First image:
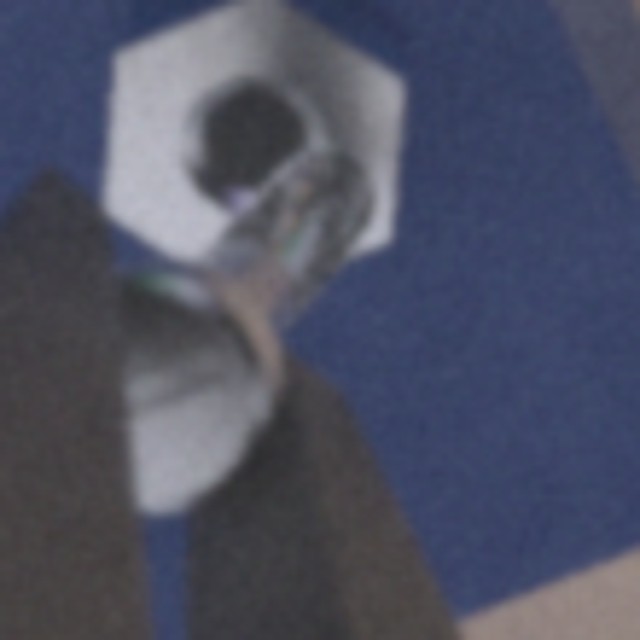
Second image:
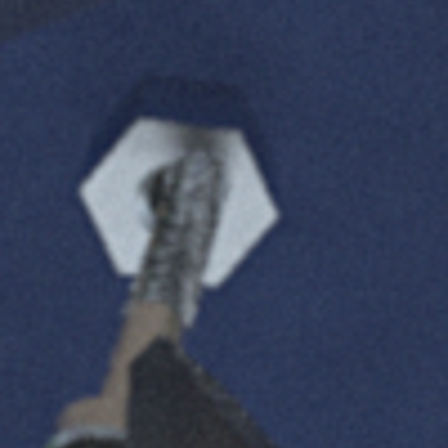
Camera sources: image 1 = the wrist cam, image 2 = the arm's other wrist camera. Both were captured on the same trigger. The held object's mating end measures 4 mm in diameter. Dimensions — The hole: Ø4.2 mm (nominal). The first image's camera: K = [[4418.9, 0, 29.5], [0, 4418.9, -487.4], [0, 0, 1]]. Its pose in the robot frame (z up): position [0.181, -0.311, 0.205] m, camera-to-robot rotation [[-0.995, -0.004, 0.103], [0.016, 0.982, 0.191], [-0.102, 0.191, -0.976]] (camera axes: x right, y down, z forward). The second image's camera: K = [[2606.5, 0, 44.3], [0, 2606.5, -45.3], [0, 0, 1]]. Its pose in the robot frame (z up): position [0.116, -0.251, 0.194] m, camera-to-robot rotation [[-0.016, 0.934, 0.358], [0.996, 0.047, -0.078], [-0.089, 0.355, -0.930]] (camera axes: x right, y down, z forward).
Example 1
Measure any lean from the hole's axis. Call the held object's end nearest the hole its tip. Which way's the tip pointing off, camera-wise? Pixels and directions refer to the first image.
Away from the camera.
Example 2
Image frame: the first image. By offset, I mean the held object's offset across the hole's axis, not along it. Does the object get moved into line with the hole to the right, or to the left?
left
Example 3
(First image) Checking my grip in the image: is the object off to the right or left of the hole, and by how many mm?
Right, 3.1 mm
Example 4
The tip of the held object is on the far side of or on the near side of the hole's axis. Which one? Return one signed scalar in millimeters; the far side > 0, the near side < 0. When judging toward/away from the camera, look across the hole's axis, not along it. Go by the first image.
1.1
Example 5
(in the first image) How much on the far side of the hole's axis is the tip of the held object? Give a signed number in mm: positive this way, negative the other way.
1.1
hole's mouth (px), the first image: [253, 147]
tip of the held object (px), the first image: [327, 198]
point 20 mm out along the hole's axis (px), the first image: [222, 343]
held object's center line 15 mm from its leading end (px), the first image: [245, 287]
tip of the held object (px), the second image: [202, 173]
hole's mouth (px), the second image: [178, 203]
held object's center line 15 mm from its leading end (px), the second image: [157, 317]
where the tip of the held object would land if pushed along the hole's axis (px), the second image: [202, 163]
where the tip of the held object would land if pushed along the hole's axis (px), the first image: [329, 184]
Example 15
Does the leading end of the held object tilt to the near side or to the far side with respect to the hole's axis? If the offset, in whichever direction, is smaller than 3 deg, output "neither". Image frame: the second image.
near side
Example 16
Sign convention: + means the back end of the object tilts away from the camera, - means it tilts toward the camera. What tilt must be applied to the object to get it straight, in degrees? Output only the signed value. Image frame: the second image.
-9
